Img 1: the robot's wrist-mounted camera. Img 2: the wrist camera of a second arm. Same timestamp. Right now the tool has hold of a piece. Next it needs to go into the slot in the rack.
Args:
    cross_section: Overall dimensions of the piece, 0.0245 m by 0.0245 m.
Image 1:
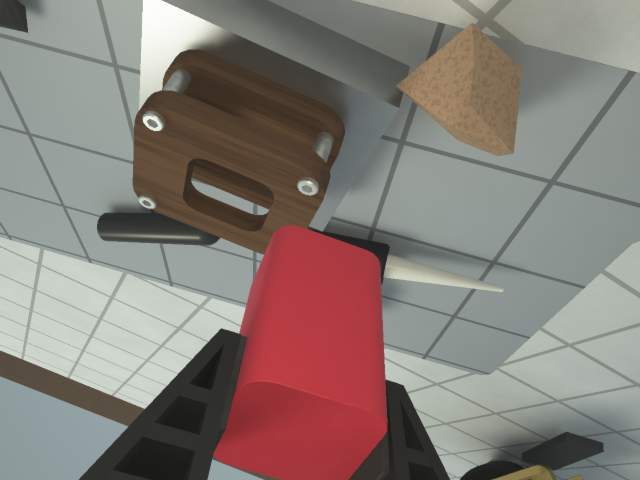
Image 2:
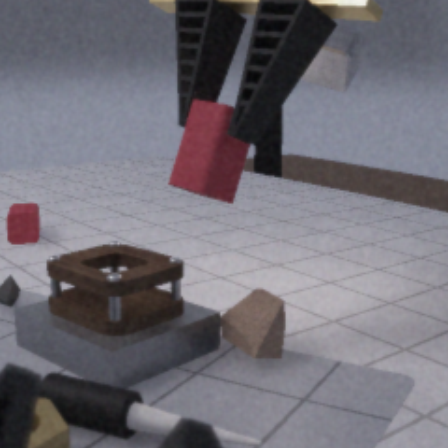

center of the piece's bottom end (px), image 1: (313, 279)
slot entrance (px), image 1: (226, 197)
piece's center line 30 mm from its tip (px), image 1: (301, 389)
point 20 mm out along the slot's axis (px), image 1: (201, 252)
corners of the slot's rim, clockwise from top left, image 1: (189, 152), (278, 190), (258, 235), (181, 204)
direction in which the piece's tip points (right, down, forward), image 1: [0.06, -0.59, 0.81]
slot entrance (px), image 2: (114, 262)
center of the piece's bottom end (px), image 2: (200, 194)
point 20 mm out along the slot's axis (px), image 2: (113, 219)
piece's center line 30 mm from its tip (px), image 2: (219, 130)
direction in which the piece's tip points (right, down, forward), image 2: [-0.29, 0.96, 0.05]
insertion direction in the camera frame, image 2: [0.02, 0.97, 0.25]
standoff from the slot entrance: 31.4 mm
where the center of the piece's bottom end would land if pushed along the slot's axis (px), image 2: (200, 261)
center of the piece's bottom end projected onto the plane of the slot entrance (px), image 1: (345, 176)

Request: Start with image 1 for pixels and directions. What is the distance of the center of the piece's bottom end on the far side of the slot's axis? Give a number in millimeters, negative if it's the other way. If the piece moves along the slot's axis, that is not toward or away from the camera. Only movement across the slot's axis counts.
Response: -28.2

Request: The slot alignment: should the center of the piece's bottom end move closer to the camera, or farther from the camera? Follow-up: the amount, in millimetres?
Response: farther, 28.2 mm

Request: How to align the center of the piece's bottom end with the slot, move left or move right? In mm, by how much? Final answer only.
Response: left, 27.8 mm

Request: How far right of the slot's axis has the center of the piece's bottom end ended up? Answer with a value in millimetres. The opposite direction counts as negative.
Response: 27.8

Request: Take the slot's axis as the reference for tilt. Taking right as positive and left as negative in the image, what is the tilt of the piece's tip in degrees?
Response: -4°

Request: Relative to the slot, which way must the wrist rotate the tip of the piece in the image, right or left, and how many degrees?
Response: Right, 4 degrees

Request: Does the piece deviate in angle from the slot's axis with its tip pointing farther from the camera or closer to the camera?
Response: farther

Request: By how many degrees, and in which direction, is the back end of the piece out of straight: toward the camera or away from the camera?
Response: 21°, toward the camera

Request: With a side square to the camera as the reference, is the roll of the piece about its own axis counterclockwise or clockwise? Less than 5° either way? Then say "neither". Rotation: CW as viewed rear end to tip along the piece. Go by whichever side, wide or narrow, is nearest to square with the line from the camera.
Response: clockwise

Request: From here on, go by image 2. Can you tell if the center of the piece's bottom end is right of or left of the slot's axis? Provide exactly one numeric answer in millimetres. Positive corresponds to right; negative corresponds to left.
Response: 39.6
